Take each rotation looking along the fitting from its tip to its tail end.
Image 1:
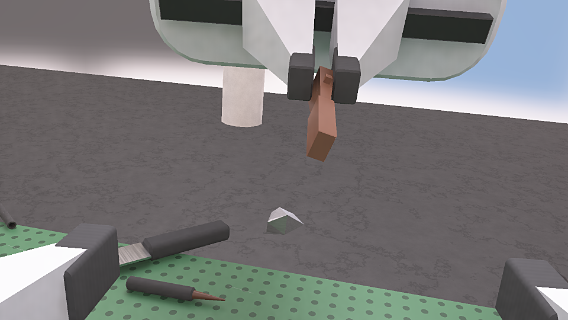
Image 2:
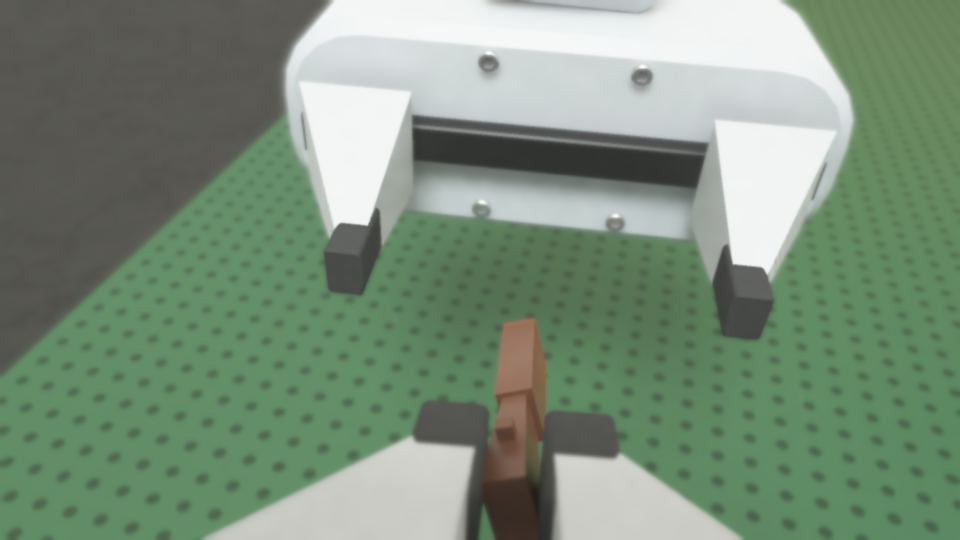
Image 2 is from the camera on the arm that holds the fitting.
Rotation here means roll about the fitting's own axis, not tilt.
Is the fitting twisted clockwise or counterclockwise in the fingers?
Clockwise
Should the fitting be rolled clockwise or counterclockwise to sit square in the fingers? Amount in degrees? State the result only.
Counterclockwise, 17°
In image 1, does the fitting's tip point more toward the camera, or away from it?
Toward
